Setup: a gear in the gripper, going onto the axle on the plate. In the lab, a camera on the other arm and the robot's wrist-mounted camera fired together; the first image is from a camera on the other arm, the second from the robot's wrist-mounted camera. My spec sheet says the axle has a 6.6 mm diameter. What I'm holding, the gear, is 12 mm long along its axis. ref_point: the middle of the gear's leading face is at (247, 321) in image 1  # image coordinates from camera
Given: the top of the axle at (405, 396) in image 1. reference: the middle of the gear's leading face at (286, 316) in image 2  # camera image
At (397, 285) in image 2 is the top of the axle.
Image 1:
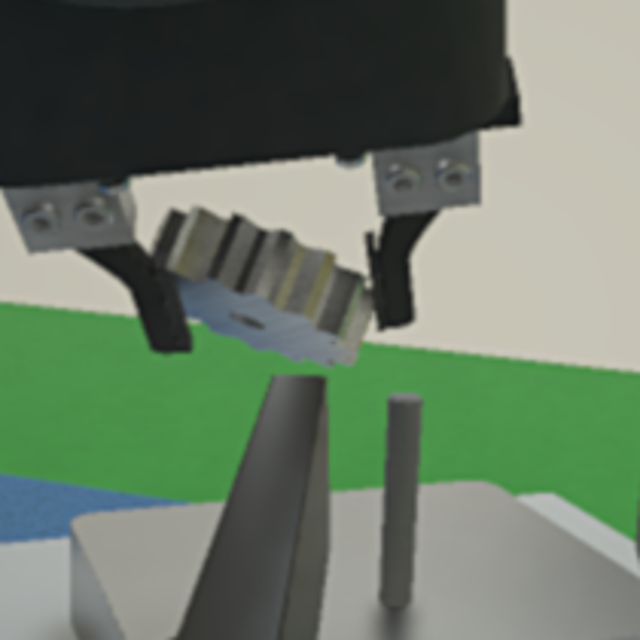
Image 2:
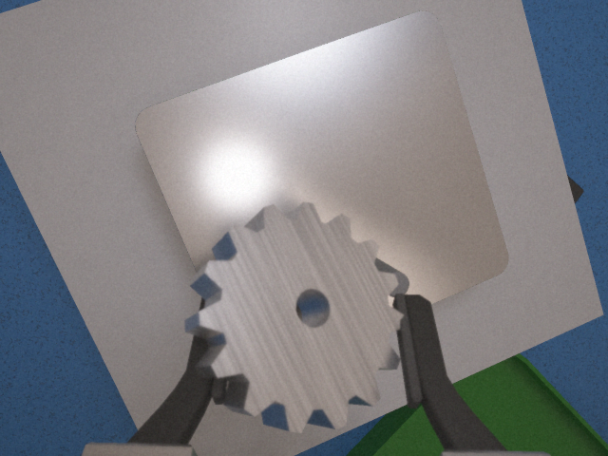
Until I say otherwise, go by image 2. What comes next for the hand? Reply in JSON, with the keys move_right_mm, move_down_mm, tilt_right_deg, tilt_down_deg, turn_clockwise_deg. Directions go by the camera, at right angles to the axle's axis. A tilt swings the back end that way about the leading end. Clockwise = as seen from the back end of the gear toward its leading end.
{"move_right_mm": 29.2, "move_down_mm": -2.0, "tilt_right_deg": -18, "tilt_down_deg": 24, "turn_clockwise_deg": 0}
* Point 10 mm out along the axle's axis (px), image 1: (408, 343)
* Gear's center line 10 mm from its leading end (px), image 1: (267, 271)
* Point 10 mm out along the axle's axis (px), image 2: (413, 296)
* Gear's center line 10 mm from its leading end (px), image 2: (308, 309)
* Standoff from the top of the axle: 13.2 mm
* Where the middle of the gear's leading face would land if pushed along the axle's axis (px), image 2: (280, 298)
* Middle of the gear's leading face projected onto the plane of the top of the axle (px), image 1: (245, 392)
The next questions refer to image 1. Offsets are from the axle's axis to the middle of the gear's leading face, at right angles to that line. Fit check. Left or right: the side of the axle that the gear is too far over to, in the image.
Left
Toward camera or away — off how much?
1.6 mm toward the camera.
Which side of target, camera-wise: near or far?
Near.
